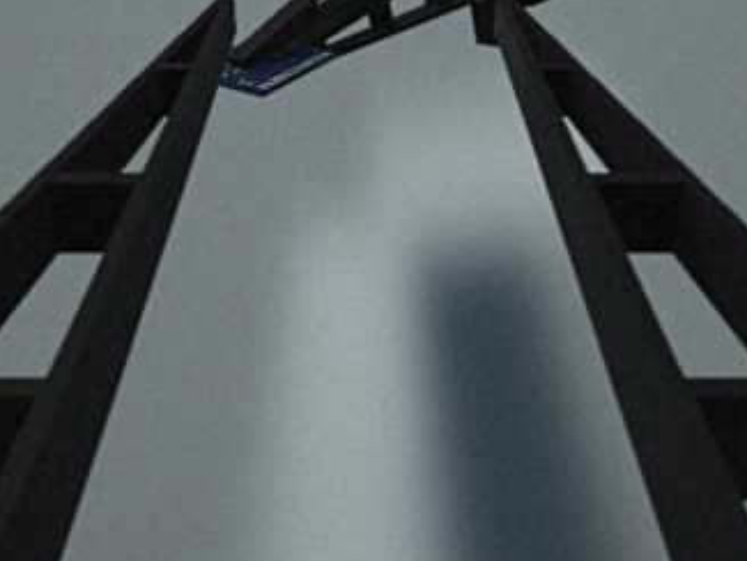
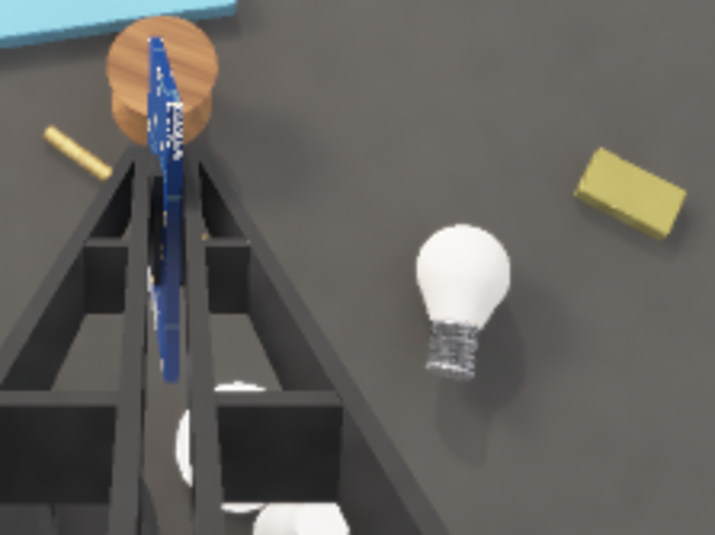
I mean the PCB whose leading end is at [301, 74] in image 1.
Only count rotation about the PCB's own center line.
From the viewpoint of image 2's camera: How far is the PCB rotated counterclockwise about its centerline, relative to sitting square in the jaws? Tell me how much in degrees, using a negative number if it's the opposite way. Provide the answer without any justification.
5

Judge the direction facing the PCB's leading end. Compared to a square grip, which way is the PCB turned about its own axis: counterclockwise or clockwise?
clockwise

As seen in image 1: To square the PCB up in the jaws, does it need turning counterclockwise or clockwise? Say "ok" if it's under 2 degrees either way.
counterclockwise

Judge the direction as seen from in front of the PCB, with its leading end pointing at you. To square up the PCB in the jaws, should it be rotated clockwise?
no

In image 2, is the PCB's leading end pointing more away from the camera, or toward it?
away
